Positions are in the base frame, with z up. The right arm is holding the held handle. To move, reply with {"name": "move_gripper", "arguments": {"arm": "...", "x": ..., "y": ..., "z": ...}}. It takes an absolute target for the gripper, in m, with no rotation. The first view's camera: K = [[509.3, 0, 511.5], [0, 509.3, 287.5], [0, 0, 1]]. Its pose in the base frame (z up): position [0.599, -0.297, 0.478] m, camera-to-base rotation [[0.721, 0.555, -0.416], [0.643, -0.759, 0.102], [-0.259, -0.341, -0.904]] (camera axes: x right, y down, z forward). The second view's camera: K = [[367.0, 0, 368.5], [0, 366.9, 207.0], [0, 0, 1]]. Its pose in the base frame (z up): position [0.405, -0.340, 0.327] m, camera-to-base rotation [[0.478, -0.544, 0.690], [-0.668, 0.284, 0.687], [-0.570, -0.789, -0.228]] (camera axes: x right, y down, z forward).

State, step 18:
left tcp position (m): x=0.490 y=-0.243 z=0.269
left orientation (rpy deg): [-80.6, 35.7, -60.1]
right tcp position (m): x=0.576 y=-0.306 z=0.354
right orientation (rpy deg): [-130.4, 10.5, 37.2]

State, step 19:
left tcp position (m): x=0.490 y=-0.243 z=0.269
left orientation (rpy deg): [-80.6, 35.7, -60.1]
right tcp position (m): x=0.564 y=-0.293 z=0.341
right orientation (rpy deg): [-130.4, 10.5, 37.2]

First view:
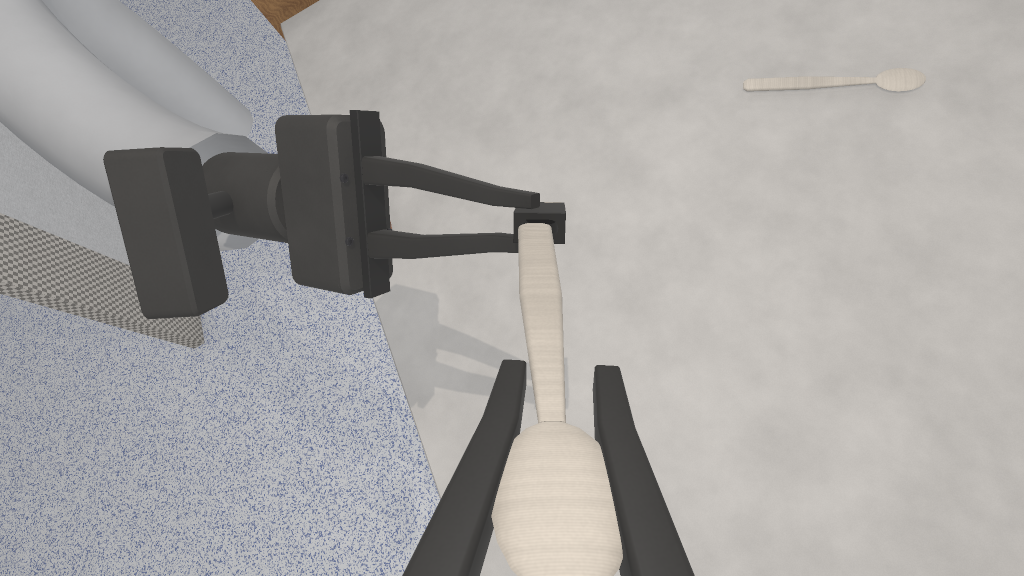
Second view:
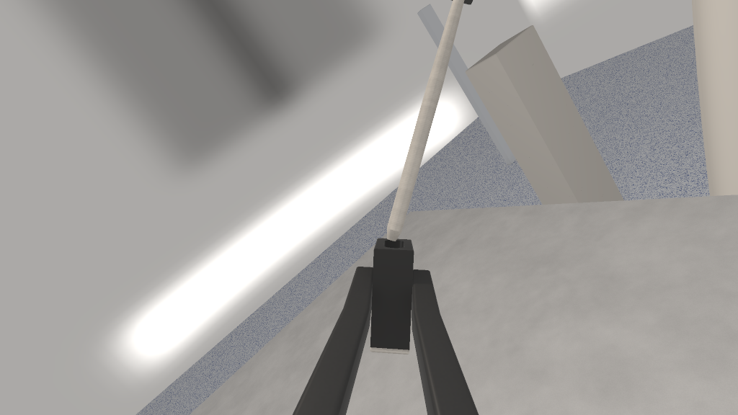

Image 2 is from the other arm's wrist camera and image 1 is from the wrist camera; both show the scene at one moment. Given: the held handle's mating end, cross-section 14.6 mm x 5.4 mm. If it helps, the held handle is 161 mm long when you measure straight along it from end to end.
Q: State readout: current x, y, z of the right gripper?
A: x=0.564 y=-0.293 z=0.341
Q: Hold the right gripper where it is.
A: {"name": "move_gripper", "arguments": {"arm": "right", "x": 0.564, "y": -0.293, "z": 0.341}}
